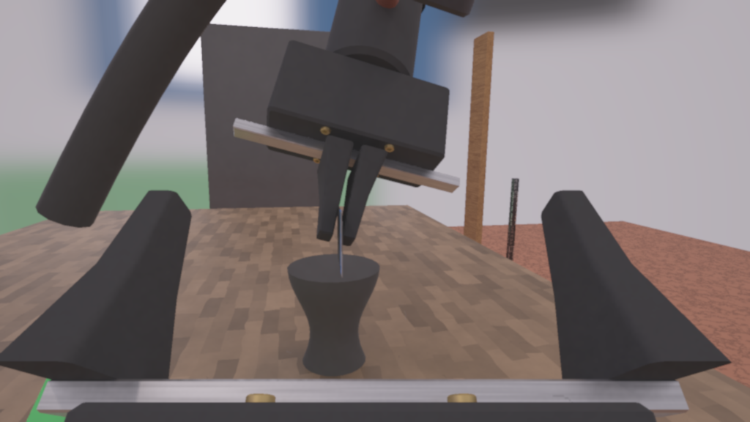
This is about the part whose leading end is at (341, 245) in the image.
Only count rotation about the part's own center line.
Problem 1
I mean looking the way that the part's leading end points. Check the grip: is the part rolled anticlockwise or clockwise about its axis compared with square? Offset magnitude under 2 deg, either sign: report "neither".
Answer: Clockwise

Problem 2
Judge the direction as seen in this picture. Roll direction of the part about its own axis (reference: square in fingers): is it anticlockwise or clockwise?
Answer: Anticlockwise

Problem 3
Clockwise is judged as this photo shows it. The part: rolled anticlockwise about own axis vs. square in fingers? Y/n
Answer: Yes

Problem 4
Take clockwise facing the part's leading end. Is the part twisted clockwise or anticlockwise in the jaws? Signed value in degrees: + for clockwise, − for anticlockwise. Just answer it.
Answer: -15
